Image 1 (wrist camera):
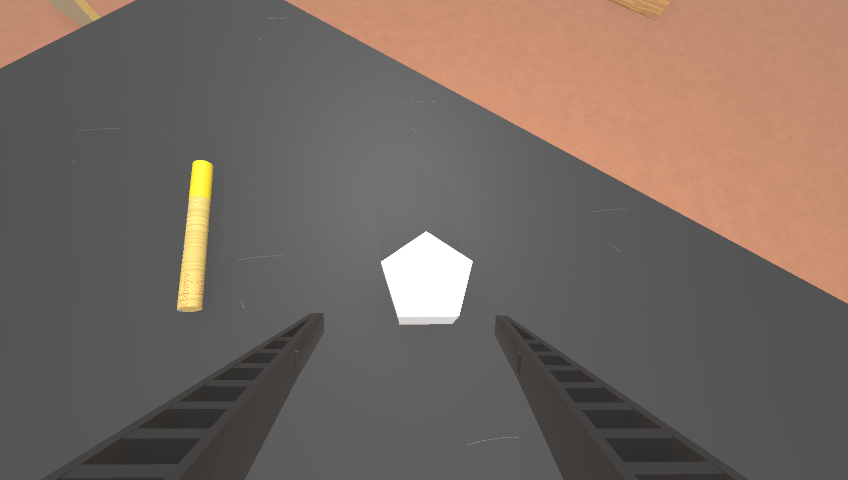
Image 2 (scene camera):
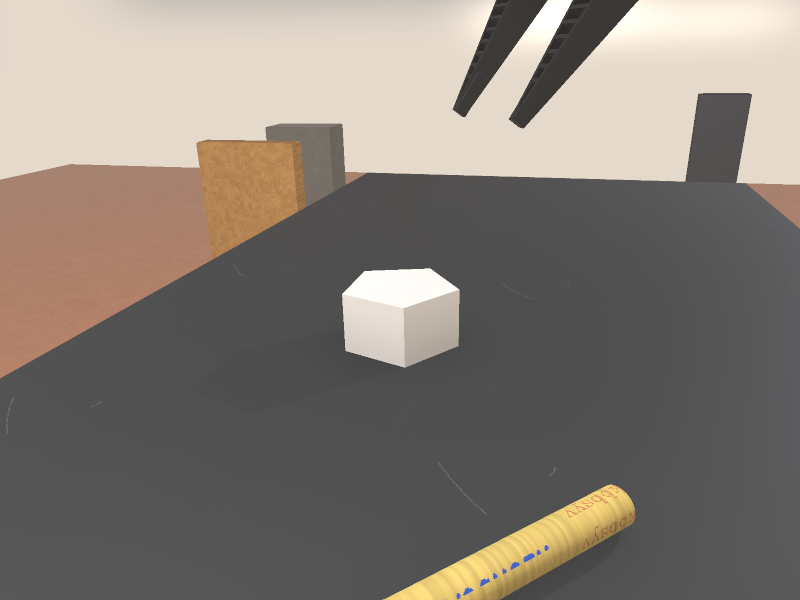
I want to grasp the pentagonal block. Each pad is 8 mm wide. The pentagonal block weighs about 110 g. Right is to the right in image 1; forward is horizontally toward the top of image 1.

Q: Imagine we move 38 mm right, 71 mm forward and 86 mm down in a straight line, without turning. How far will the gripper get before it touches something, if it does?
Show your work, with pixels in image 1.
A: Path of the gripper's tip: [410, 323] to [462, 242]
Height above the table: 135 mm to 49 mm
Nothing is in the way.
Answer: All the way
